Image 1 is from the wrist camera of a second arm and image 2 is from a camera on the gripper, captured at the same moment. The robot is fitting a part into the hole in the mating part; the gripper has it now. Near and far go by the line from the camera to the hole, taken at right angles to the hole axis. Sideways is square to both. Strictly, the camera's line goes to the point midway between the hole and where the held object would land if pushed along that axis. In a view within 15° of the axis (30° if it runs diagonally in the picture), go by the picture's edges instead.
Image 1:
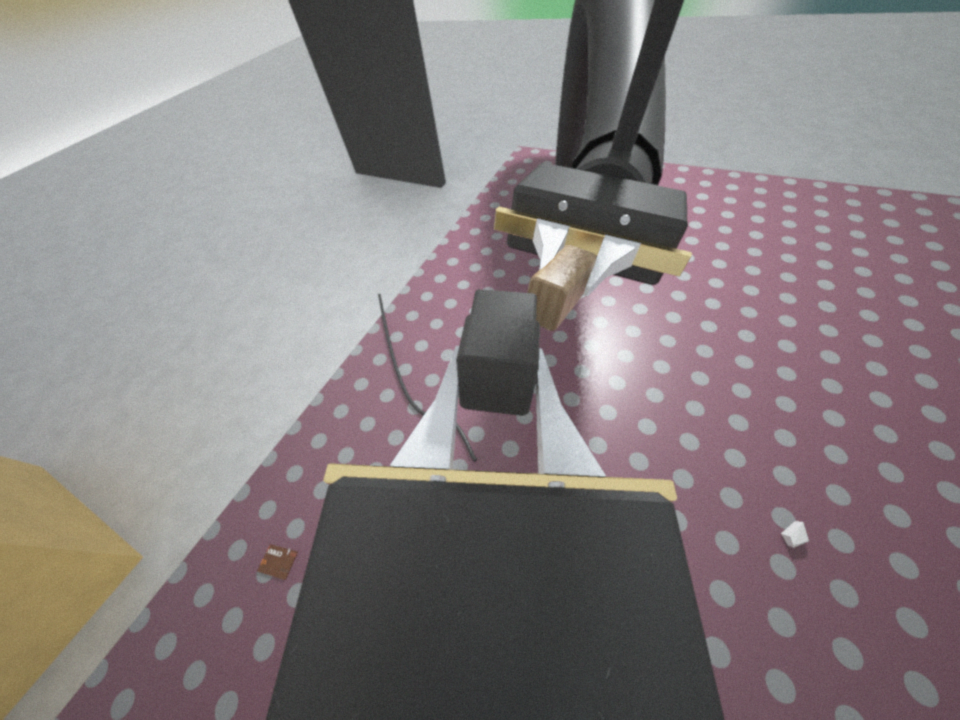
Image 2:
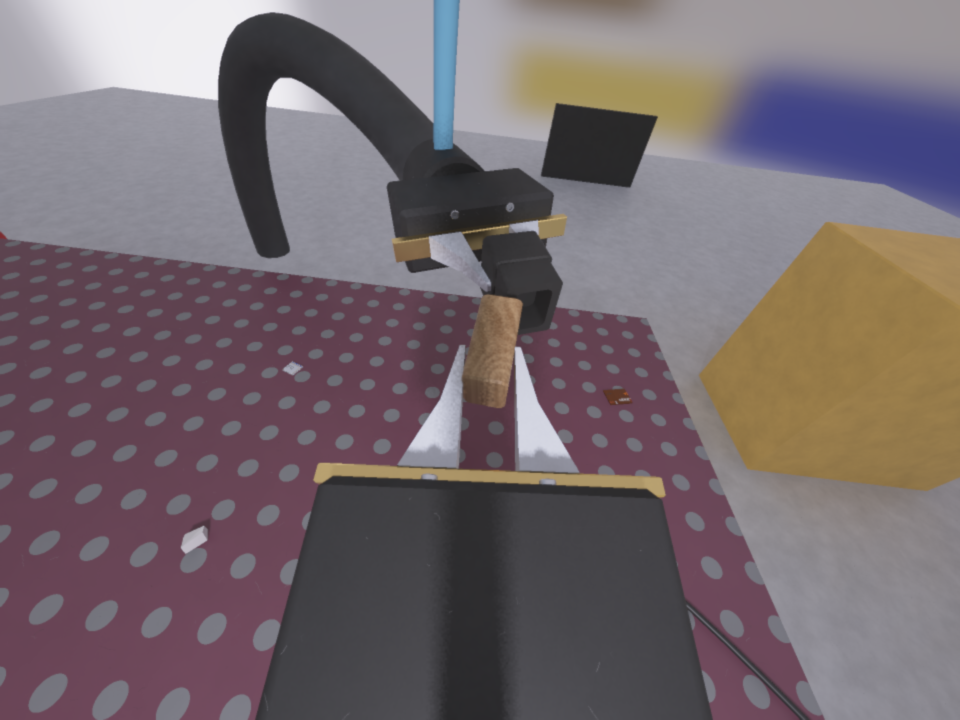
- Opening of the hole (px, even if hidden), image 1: (503, 319)
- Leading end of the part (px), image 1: (542, 305)
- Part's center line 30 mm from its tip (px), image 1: (568, 277)
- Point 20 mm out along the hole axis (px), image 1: (507, 291)
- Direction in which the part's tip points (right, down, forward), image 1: [-0.54, 0.56, -0.63]
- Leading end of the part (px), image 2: (500, 313)
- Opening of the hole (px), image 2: (530, 311)
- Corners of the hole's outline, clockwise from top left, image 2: (515, 294), (553, 288), (543, 325), (509, 331)
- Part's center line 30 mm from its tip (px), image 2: (488, 371)
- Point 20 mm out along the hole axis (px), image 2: (545, 342)
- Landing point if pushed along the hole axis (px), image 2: (498, 306)
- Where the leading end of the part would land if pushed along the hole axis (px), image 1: (542, 312)

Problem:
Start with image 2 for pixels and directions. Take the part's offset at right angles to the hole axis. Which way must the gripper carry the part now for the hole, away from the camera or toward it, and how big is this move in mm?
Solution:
Away from the camera, 12.4 mm.

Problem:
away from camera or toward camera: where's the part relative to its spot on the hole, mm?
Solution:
toward camera, 12.4 mm

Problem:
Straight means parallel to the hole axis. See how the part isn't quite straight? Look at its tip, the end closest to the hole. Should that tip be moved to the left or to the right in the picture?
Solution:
Left

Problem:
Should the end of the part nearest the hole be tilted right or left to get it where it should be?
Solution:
left

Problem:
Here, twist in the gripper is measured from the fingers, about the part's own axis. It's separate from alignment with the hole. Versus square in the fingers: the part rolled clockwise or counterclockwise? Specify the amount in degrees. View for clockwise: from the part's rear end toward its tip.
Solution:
Counterclockwise, 0.3°

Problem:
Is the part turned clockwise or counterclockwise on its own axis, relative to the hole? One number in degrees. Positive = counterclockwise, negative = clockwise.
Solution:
+2.4

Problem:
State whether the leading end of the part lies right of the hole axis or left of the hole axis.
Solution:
Left

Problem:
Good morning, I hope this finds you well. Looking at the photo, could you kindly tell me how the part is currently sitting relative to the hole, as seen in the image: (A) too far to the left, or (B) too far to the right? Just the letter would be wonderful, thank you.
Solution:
A

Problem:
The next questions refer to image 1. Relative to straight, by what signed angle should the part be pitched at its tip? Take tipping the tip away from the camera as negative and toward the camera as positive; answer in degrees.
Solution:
-9.2°
